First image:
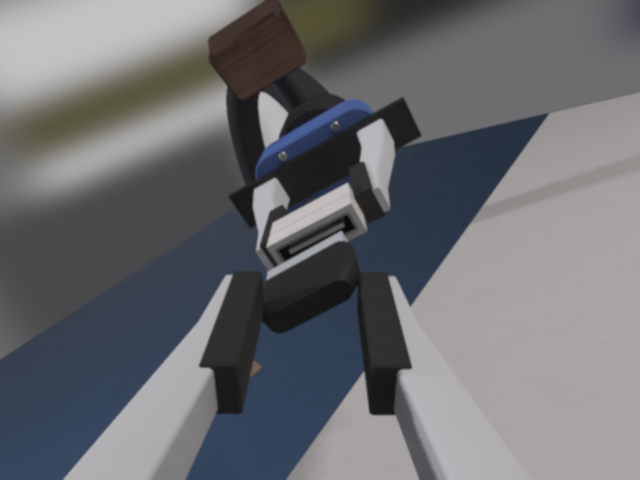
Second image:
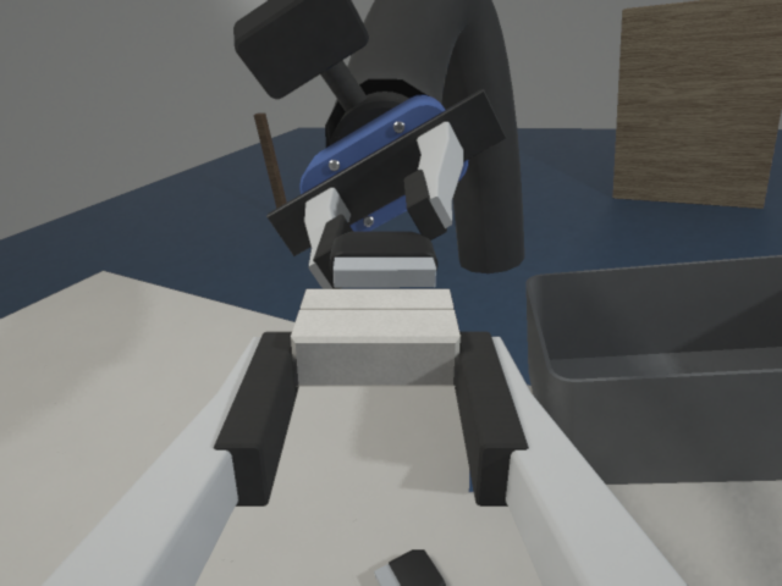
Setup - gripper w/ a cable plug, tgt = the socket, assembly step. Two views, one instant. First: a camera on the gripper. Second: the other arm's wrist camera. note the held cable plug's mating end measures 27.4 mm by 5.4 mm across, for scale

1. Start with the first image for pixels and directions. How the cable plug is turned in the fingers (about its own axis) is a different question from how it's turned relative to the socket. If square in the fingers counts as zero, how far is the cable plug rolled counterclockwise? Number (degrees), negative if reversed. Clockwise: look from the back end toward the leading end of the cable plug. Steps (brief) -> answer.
Across its leading end, its midline runs from [272, 277] to [345, 237]
Square in the fingers, that would run from [265, 258] to [351, 257]
So it's rolled about 31° counterclockwise
Final answer: +31
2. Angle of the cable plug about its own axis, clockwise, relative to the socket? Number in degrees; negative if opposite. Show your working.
Across its leading end, its midline runs from [272, 277] to [345, 237]
Matched to the socket, that would run from [271, 277] to [346, 237]
So it's rolled about 1° counterclockwise
Final answer: -1
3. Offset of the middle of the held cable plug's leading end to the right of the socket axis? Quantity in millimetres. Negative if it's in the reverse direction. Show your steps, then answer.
Leading end at [308, 257], socket at [316, 239]
Gap along the axis ≈ 16.2 mm
Pushed straight in, it lands at [309, 237]
Its miss has a component of 6.6 px left
Scale that way ≈ 2.84 px/mm
Offset = 6.6 / 2.84 = 2.3 mm
Final answer: -2.3
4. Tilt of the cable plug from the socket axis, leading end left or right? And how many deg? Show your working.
Leading end at [308, 257]
20 mm back along its center line: [308, 288]
If it were straight, that would be at [306, 290]
The difference has a component of 2.6 px right
At about 3.58 px/mm, that's 2.6 / 3.58 = 0.7 mm
Its back end leans asin(0.7 / 20) = 2° that way, so its leading end points left
Final answer: Left, 2°
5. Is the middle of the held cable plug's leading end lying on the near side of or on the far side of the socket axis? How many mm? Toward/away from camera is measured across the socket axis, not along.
Near side, 0.8 mm
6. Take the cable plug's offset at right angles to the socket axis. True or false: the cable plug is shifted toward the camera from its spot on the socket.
True
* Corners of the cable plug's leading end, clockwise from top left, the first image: [267, 271], [341, 230], [349, 243], [276, 283]
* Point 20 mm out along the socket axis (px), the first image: [315, 266]
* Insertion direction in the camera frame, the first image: [0.01, -0.42, 0.91]
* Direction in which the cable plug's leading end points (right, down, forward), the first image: [-0.03, -0.40, 0.92]
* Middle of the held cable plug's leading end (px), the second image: [385, 278]
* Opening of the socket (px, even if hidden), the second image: [378, 312]
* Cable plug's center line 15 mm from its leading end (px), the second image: [383, 258]
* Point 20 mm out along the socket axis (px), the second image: [379, 279]
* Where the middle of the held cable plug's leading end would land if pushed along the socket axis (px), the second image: [384, 304]
